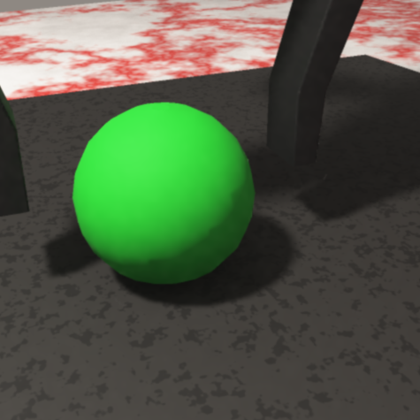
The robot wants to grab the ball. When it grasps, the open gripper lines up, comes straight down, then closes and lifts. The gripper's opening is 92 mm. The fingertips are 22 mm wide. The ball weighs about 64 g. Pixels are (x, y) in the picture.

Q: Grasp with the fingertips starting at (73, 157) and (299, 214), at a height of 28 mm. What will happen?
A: It's held firmly, and lifts cleanly.
